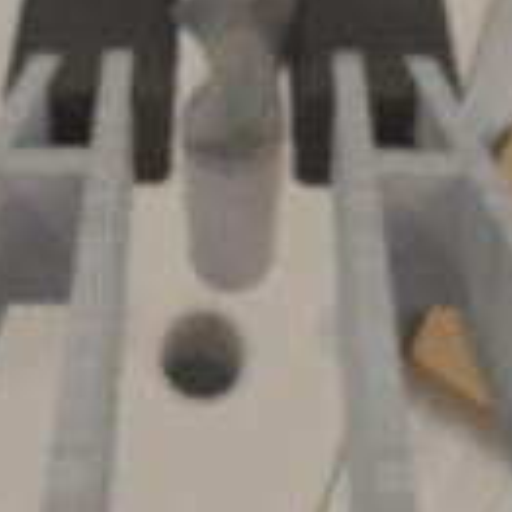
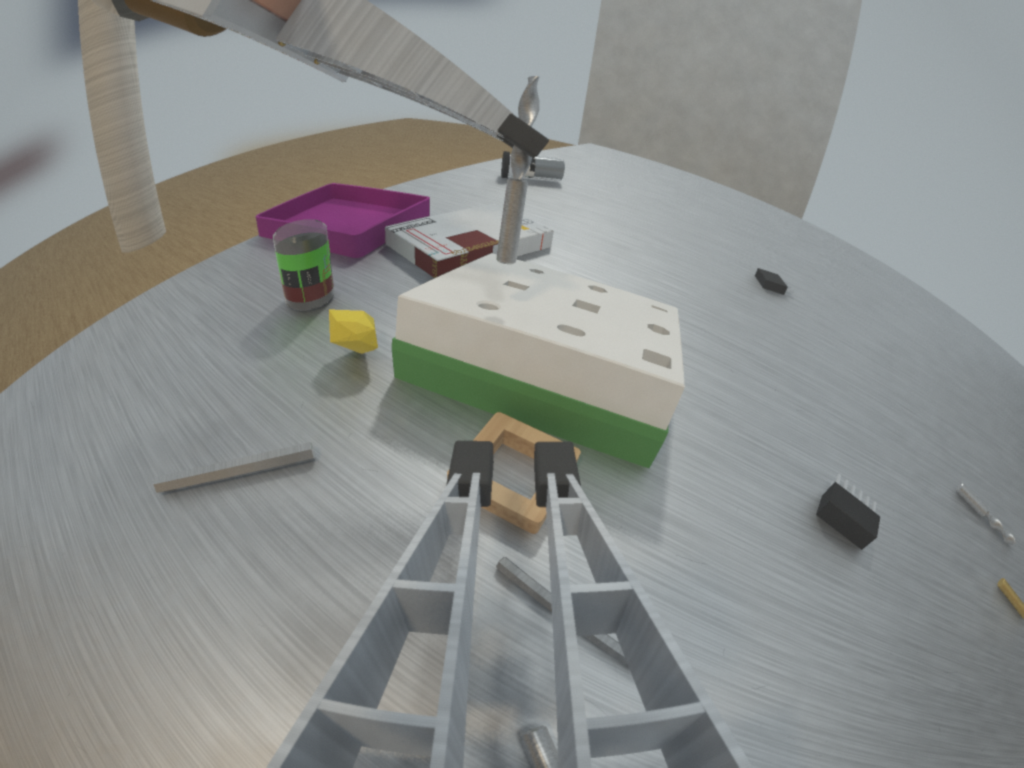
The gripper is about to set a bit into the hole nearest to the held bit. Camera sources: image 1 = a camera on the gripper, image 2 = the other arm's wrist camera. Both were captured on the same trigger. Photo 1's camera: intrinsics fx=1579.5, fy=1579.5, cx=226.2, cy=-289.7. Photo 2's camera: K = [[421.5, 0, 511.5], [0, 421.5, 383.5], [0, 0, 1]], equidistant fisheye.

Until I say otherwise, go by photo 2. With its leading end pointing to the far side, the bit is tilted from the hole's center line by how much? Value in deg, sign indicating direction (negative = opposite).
-3
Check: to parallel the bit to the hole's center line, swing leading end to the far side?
yes
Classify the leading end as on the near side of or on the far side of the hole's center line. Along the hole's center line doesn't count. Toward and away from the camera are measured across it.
near side
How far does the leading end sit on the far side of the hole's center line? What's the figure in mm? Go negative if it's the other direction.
-2
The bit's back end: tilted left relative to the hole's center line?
yes
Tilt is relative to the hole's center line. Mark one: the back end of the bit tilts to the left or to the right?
left
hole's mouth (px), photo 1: (202, 352)
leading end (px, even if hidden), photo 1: (231, 250)
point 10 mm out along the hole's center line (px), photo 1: (207, 323)
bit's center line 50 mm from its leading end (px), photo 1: (233, 27)
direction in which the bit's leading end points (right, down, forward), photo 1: [0.00, 0.57, 0.82]
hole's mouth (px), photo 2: (488, 305)
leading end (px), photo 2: (505, 262)
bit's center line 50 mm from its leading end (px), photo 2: (524, 136)
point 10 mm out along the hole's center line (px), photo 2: (492, 282)
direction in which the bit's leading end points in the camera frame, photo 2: [-0.14, 0.87, 0.47]
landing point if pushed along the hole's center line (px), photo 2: (497, 308)
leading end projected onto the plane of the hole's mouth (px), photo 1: (221, 313)
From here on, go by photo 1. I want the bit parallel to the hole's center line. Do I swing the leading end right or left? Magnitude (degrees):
left, 3 degrees
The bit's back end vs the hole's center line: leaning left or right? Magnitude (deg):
left, 3 degrees
